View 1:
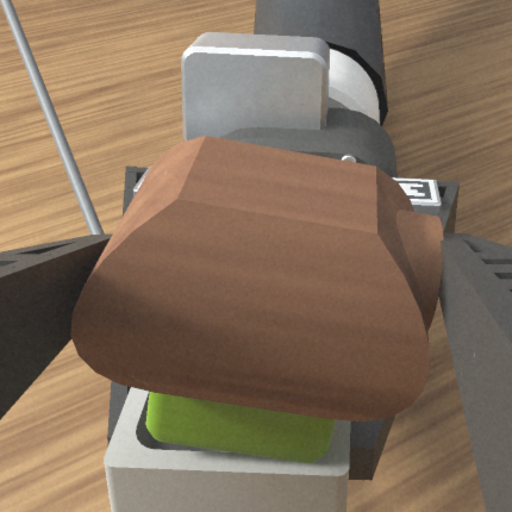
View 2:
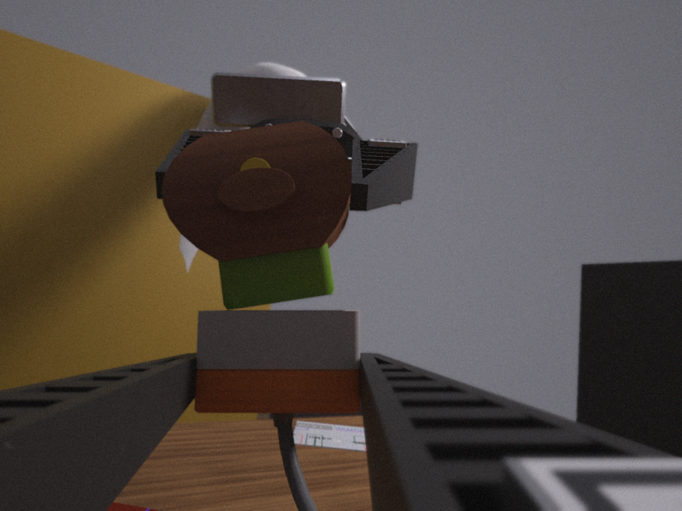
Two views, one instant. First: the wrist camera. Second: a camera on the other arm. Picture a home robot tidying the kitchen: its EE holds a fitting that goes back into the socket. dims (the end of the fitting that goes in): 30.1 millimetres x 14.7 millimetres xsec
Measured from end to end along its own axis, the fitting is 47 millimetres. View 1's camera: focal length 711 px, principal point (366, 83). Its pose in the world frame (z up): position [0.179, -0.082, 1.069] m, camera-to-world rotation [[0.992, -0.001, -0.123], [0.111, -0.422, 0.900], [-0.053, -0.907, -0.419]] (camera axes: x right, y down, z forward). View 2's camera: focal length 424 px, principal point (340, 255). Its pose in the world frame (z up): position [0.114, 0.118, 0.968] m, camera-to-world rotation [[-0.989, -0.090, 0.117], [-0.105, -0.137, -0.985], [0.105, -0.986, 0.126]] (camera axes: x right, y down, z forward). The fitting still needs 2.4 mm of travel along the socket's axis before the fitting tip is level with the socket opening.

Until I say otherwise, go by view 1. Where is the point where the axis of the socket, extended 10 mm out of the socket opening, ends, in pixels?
(236, 366)
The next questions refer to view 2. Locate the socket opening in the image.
(284, 310)
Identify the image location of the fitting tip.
(281, 301)
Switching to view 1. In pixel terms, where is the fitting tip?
(241, 417)
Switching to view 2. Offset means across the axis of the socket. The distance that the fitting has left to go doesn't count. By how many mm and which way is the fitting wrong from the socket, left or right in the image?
1 mm left
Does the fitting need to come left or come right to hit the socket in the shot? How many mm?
Right, 1 mm
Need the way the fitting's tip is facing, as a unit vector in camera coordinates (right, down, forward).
[0.15, 0.98, -0.10]
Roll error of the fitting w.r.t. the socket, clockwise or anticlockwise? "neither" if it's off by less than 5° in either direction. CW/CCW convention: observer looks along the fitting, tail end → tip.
neither
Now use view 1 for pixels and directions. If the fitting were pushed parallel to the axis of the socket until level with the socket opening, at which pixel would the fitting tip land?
(242, 426)
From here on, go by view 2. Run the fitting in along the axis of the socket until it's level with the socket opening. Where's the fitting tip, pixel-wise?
(281, 310)
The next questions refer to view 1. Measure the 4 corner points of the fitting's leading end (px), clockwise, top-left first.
(168, 372), (326, 397), (321, 465), (145, 439)
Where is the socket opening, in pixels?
(238, 408)
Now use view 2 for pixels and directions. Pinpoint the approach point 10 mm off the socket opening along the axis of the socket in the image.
(285, 273)
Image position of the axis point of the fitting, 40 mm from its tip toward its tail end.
(263, 164)
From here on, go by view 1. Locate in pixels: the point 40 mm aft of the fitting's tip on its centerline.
(277, 223)
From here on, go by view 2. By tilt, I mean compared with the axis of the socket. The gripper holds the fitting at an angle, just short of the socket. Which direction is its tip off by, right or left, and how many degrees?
Right, 9 degrees
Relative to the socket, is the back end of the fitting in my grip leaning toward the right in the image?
No
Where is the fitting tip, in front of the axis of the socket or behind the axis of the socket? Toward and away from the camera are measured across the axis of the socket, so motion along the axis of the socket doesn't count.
Behind
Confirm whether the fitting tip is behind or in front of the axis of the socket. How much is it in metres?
Behind, 0.004 m
